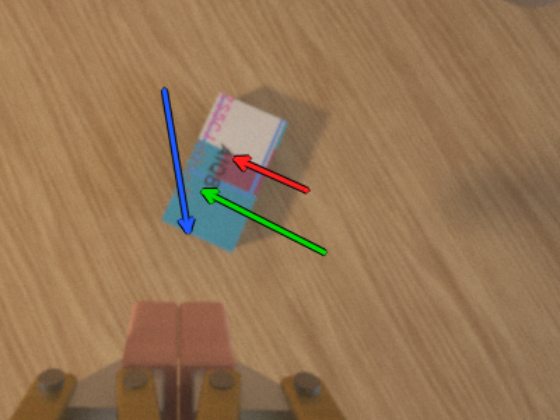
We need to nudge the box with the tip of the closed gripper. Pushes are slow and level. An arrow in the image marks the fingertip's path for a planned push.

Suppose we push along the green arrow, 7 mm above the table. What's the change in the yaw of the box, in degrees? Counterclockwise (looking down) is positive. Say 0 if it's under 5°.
-46
